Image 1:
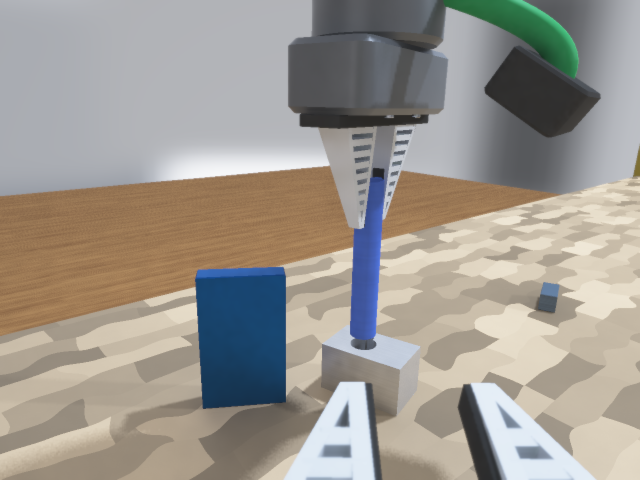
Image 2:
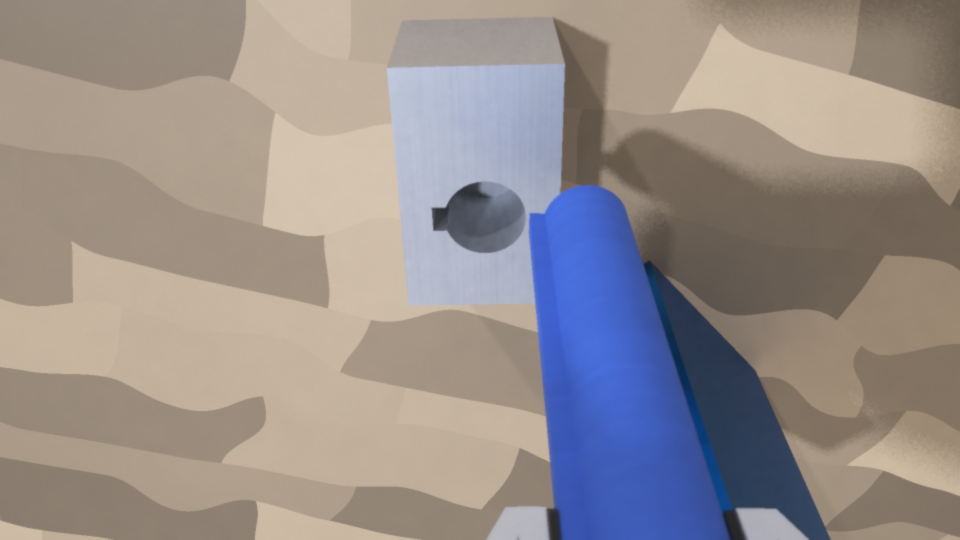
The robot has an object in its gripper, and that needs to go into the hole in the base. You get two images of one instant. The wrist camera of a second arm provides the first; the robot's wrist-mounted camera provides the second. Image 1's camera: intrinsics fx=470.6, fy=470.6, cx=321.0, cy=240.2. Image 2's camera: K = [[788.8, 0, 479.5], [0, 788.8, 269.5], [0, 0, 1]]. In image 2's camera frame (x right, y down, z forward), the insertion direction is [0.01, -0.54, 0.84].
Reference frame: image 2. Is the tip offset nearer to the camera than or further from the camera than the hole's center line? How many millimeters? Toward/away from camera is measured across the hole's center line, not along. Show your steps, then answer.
Image 2: tip at x=584, y=222, hole at x=485, y=218
Image 1: tip at x=362, y=333, hole at x=363, y=343
Let g be the gap along the axis, d the offset away from image 2's camera, and s the offset to the right in image 2
s ≈ 20.2 mm
In image 2 it looks 0.8 mm out along the axis: 0.48 g + 0.87 d - 0.11 s = 0.8
In image 1 it looks 5.9 mm out along the axis: 0.88 g + 0.17 d - 0.45 s = 5.9
Solving: g = 18.3 mm, d = -6.6 mm
Answer: nearer, 6.6 mm
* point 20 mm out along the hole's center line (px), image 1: x=364, y=316
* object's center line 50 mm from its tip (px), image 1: x=366, y=258
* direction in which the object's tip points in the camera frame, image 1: [-0.02, 0.96, 0.28]
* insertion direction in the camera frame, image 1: [-0.02, 0.96, 0.28]
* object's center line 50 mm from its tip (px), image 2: x=622, y=397
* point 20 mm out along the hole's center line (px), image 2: x=485, y=267
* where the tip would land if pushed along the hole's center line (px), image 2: x=575, y=180
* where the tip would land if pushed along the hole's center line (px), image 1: x=361, y=359

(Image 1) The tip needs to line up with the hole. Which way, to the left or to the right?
right

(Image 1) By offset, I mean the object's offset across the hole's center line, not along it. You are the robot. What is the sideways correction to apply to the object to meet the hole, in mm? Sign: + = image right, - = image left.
+0.8 mm
